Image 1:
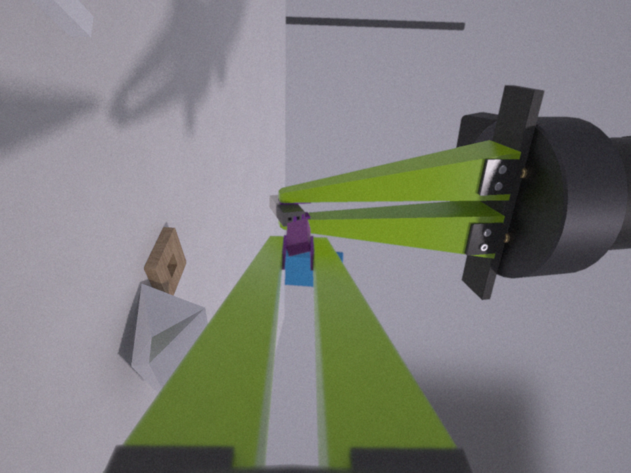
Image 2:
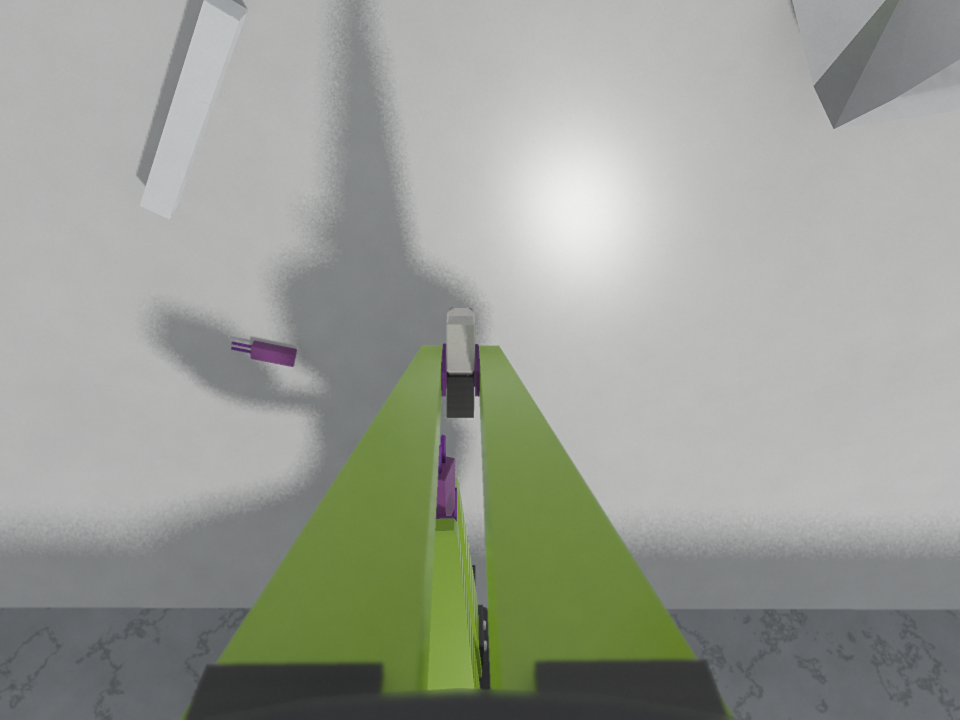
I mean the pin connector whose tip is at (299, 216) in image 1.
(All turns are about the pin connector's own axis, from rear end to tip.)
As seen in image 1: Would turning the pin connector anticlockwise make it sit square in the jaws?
No
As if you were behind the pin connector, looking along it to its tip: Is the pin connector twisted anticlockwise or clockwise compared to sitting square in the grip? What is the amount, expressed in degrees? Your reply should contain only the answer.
Anticlockwise, 17°
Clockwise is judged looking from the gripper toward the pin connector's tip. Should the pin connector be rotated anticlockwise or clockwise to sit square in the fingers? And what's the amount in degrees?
Clockwise, 17°
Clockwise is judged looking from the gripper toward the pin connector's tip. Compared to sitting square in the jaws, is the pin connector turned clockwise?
No
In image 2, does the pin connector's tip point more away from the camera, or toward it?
Toward
